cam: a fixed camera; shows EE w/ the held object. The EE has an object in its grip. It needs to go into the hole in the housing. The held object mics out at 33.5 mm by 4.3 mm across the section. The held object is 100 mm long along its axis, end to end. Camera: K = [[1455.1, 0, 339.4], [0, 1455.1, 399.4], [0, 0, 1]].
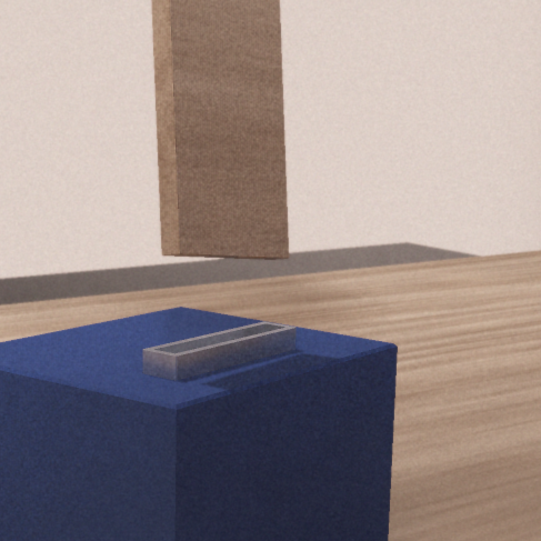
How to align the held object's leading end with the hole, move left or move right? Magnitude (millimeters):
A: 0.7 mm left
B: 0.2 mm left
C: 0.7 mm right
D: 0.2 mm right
A

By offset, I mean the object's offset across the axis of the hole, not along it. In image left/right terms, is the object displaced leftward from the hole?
No

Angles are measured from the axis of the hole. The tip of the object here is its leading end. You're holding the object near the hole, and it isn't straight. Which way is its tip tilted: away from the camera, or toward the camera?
toward

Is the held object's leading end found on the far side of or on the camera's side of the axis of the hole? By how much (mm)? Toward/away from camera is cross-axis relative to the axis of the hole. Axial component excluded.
Far side, 0.7 mm

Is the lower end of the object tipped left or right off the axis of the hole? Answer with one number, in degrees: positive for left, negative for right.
-3

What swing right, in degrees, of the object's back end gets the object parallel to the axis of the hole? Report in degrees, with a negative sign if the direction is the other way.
3
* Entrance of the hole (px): (222, 337)
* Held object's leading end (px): (228, 257)
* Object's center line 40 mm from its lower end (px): (220, 45)
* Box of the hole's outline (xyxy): [153, 323, 286, 353]
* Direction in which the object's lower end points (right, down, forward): [0.03, 1.00, 0.05]
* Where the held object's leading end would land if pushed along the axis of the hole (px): (226, 337)
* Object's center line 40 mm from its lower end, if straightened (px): (232, 41)
